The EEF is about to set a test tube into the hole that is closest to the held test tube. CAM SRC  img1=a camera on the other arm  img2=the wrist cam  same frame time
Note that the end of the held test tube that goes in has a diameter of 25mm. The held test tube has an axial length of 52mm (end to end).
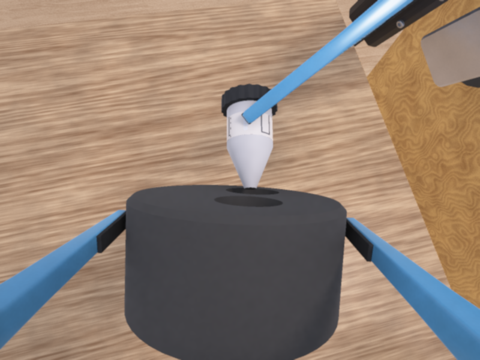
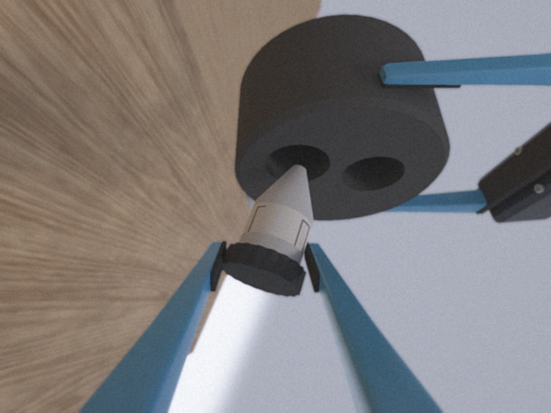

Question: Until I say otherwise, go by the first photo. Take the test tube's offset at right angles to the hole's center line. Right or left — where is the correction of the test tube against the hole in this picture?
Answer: Right
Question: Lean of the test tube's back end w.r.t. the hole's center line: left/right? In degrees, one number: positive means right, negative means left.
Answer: -4
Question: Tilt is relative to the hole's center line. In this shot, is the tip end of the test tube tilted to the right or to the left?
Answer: It's tilted to the right.
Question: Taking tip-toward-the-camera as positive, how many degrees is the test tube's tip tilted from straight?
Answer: 18 degrees
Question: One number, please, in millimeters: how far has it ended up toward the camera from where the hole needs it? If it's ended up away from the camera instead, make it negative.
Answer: +1 mm
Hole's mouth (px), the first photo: (252, 191)
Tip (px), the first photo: (250, 188)
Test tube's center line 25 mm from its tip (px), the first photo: (249, 143)
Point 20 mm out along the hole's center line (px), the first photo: (254, 152)
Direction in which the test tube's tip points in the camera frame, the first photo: [0.01, 0.97, -0.23]
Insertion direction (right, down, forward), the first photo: [-0.05, 1.00, 0.08]
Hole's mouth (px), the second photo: (297, 165)
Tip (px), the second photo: (299, 169)
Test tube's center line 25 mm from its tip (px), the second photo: (281, 218)
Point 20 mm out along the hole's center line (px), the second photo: (298, 205)
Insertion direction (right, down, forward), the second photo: [0.00, -0.88, 0.47]
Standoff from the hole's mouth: 1 mm
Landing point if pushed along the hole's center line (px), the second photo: (299, 166)
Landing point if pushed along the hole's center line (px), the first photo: (250, 191)
